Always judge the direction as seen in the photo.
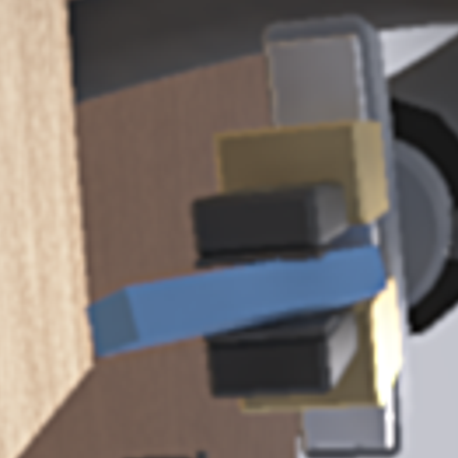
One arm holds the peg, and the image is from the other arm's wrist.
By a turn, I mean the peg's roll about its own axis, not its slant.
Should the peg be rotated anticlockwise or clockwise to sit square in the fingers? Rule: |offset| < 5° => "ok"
Clockwise

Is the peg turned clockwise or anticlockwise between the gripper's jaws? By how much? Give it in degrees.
Anticlockwise, 16°
